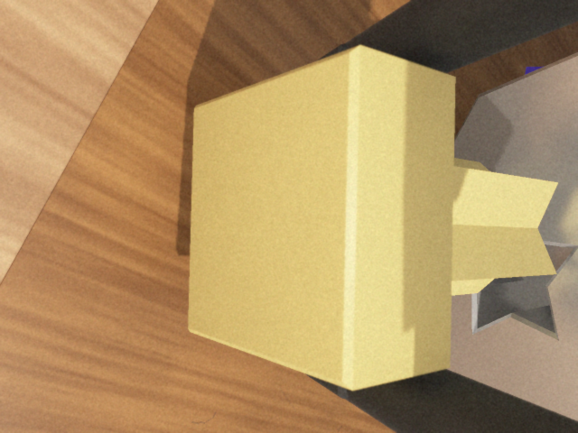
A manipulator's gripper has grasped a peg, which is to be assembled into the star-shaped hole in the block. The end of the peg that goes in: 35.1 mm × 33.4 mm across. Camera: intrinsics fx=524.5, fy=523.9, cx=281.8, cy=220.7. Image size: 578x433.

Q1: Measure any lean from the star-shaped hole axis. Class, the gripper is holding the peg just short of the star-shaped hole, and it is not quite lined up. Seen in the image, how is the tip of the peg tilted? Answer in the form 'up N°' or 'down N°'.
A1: down 2°
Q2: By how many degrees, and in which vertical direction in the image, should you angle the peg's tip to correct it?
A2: 2° up
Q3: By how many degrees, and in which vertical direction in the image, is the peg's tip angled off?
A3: 2° down
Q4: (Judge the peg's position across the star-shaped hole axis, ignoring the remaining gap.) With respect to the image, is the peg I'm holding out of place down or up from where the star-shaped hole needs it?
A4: up
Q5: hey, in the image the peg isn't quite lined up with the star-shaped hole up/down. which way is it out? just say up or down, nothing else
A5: up
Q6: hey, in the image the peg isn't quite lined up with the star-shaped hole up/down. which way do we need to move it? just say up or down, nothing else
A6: down
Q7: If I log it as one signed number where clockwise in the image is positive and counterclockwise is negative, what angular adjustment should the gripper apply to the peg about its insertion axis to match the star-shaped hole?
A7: 12°
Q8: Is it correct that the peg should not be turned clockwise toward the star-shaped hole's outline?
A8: No
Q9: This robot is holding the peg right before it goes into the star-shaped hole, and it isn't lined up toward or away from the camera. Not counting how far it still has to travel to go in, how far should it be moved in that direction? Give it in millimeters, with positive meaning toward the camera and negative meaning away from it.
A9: -2.9 mm
